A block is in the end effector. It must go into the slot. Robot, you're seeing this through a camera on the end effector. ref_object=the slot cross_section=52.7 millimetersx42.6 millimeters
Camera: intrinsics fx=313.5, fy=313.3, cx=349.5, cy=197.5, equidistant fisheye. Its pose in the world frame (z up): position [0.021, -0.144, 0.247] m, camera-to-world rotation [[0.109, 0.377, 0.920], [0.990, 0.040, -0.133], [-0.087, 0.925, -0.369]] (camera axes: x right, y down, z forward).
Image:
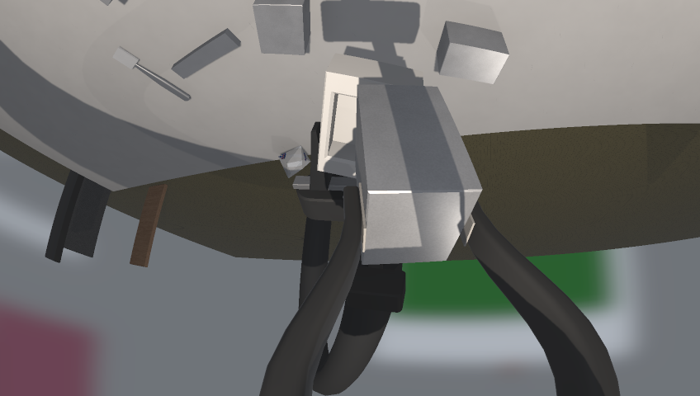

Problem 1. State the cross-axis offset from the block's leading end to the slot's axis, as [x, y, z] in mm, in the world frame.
[25.6, -20.9, 7.3]

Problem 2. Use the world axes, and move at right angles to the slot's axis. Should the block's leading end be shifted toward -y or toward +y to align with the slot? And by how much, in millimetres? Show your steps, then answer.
Move to the right ≈ -16.6 mm, along [0.13, 0.99, 0.09]
Move further from the camera ≈ 29.5 mm, along [0.94, -0.15, 0.30]
y: -16.6 × 0.99 + 29.5 × -0.15 = -20.9 mm
=> 20.9 mm -y

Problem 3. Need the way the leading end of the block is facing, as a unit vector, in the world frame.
[0.29, -0.15, -0.94]

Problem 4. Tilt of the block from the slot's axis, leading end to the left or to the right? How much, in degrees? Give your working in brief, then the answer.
Leading end at x=393, y=124
50 mm back along its center line: x=408, y=197
If it were straight, that would be at x=385, y=196
The difference has a component of 23.4 px to the right
At about 2.38 px/mm, that's 23.4 / 2.38 = 9.8 mm
Its tail end leans asin(9.8 / 50) = 11° that way, so its leading end points to the left
=> 11° left

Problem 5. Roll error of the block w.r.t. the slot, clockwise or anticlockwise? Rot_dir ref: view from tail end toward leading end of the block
Anticlockwise

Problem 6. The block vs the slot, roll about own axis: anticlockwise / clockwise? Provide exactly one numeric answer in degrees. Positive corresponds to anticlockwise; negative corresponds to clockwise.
+7

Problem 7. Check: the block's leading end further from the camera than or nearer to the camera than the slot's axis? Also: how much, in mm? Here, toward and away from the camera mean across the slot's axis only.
29.5 mm nearer

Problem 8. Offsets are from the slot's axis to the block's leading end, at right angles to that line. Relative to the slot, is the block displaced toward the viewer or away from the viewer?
Toward the viewer
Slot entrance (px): x=362, y=135
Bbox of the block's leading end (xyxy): [356, 84, 435, 158]
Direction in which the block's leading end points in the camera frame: [-0.03, -0.77, 0.64]
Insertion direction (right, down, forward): [0.17, -0.76, 0.63]
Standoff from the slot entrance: 22.7 mm
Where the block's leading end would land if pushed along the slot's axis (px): x=395, y=102
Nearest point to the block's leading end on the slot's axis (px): x=357, y=159
